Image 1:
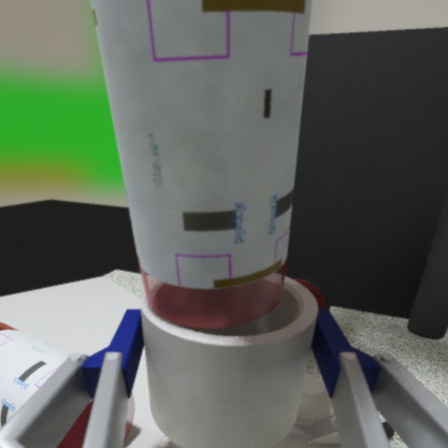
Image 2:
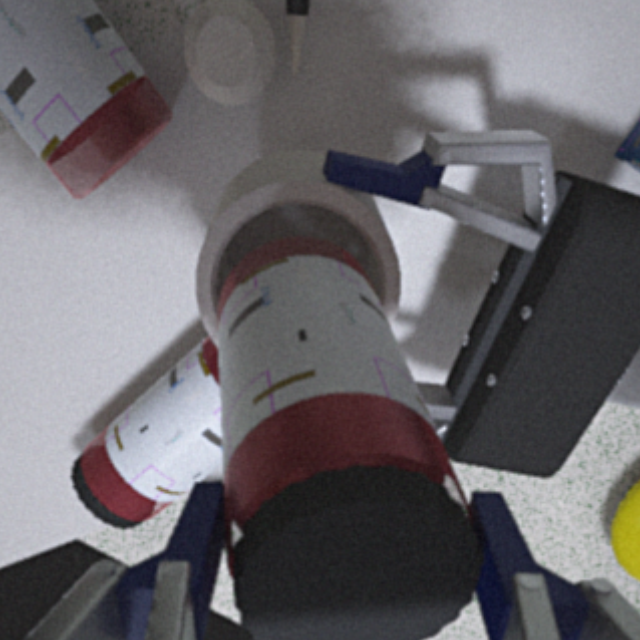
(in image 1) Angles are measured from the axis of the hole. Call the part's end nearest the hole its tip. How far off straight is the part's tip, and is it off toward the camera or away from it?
7°, away from the camera

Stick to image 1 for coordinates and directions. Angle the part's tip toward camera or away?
toward

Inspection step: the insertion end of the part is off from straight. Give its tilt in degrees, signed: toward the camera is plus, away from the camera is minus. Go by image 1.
-7°

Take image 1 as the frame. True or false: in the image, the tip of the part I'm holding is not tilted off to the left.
True

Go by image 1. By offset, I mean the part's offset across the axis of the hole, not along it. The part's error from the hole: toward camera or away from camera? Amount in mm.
Toward camera, 1.5 mm.

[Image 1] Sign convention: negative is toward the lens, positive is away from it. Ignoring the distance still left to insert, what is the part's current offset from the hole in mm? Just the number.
-1.5

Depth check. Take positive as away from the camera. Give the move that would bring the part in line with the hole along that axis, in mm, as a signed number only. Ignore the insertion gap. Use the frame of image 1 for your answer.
+1.5

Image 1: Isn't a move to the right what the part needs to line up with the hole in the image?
Yes

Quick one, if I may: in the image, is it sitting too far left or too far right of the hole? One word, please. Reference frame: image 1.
left
